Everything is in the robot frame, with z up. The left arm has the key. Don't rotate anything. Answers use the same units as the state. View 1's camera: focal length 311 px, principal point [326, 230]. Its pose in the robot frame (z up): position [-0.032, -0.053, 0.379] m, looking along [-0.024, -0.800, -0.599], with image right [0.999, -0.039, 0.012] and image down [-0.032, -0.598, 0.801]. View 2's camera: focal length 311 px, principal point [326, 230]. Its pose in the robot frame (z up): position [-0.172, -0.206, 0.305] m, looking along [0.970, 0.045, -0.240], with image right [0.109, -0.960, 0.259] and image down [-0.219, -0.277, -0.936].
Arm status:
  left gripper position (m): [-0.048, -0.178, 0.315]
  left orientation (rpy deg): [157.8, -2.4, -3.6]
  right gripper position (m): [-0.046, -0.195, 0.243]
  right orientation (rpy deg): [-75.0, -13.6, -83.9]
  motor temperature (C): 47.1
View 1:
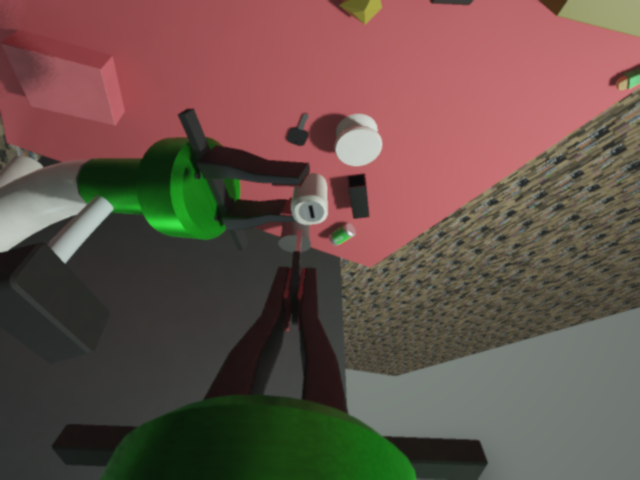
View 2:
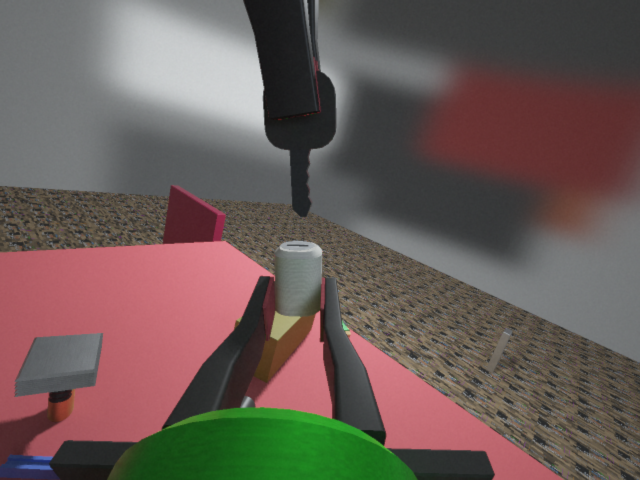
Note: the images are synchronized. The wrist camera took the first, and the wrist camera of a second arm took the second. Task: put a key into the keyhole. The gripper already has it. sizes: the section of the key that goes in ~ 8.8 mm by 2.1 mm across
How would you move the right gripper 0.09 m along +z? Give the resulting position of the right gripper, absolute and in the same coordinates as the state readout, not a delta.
[-0.046, -0.195, 0.333]
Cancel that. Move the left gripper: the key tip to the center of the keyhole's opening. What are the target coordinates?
[-0.042, -0.178, 0.300]
